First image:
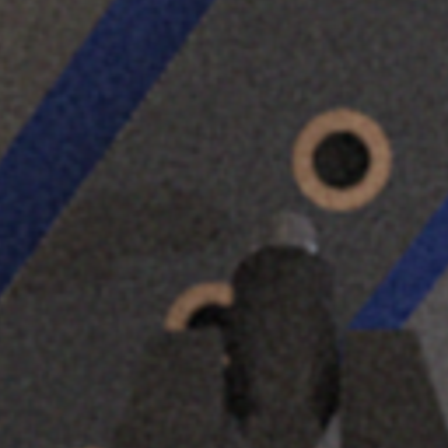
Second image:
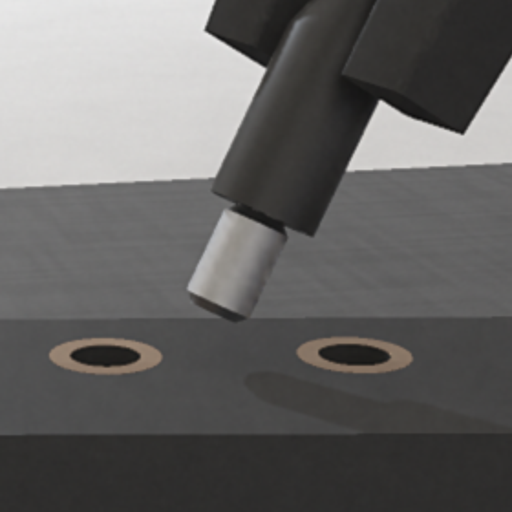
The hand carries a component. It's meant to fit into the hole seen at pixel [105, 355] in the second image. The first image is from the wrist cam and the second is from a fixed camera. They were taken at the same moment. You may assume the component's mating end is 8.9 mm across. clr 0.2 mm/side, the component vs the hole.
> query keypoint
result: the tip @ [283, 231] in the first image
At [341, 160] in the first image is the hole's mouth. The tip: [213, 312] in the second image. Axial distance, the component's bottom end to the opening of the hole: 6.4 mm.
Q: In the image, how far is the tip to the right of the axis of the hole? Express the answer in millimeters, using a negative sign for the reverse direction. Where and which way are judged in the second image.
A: 14
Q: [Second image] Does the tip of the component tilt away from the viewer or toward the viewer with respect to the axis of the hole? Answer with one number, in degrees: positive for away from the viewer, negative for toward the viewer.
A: -15
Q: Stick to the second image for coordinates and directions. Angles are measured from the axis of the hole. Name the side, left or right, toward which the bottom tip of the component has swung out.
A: left
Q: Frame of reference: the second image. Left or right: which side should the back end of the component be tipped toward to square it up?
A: Left
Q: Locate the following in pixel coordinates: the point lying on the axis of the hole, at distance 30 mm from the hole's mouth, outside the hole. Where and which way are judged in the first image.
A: [379, 175]
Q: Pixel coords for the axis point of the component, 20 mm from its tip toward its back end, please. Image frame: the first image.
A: [283, 313]
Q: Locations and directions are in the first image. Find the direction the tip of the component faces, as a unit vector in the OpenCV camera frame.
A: [0.00, -0.64, 0.76]
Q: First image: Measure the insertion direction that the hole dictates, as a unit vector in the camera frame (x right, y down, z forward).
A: [-0.11, -0.23, 0.97]
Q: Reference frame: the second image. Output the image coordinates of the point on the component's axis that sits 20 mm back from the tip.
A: [281, 170]
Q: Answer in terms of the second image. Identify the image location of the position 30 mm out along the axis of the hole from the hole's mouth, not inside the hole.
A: [110, 129]
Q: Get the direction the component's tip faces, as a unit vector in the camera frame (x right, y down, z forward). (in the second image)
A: [-0.41, 0.90, 0.16]
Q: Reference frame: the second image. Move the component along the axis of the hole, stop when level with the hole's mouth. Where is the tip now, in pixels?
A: [211, 359]
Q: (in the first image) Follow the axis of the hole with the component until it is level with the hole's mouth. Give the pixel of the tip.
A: [278, 226]
